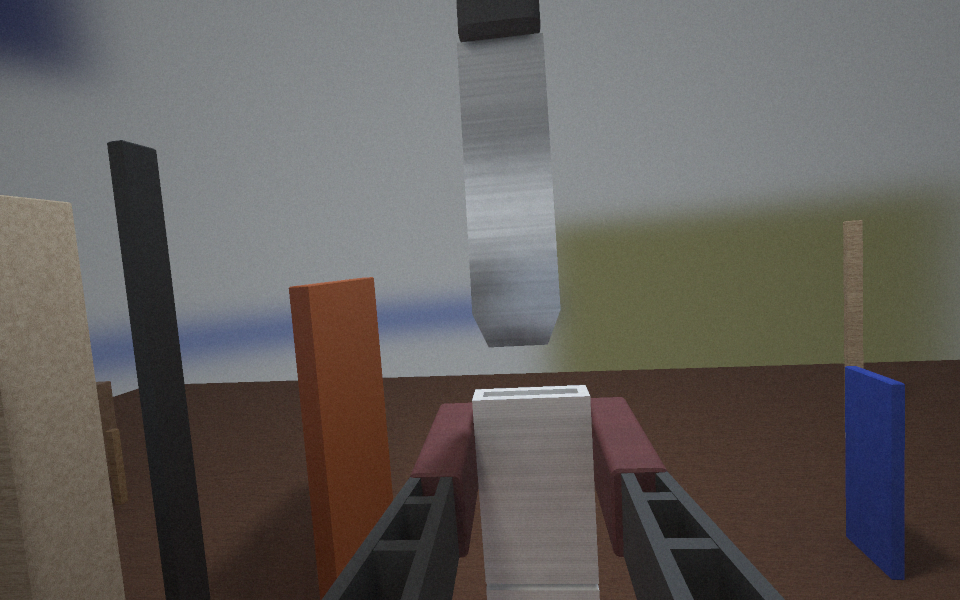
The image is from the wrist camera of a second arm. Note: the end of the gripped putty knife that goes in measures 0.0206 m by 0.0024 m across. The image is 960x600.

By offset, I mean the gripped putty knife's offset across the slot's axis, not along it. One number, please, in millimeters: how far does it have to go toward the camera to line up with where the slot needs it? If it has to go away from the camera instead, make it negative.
+2.3 mm
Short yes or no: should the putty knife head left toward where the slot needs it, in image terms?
No
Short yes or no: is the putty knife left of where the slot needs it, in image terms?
Yes
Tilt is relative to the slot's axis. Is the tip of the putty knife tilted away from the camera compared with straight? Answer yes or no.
no
